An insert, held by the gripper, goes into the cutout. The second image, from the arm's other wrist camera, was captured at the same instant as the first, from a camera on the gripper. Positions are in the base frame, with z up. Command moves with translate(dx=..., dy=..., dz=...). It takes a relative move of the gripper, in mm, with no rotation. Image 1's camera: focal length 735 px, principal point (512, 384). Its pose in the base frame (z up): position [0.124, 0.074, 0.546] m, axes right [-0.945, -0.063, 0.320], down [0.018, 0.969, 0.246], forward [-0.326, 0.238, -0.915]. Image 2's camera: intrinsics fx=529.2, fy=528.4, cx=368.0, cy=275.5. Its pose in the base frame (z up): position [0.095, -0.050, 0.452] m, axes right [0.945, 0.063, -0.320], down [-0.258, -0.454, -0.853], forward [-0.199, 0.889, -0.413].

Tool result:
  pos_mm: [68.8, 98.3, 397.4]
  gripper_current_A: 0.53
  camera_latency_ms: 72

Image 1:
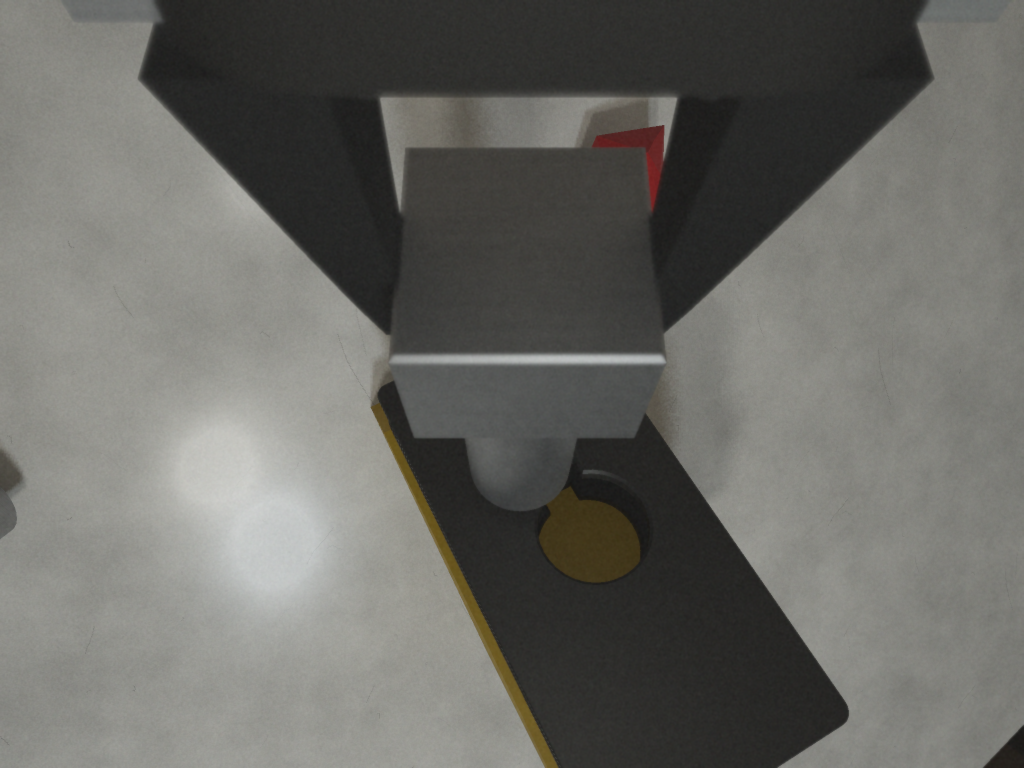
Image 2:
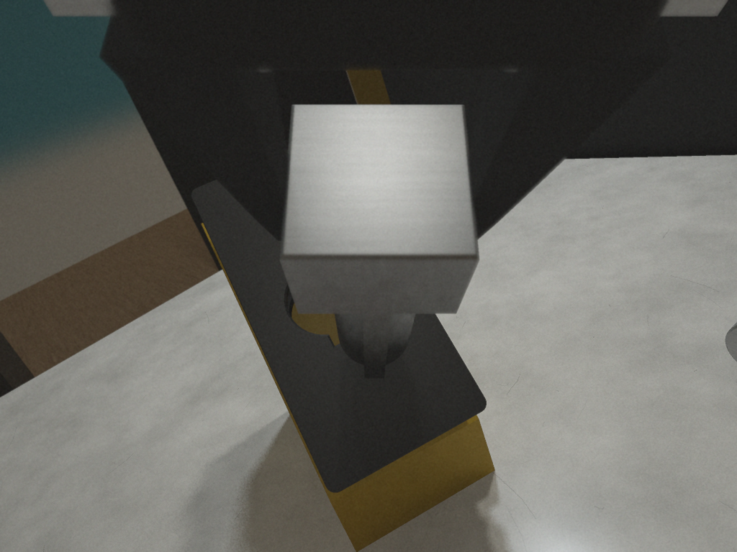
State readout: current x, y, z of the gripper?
[68.8, 98.3, 397.4]
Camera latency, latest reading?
72 ms
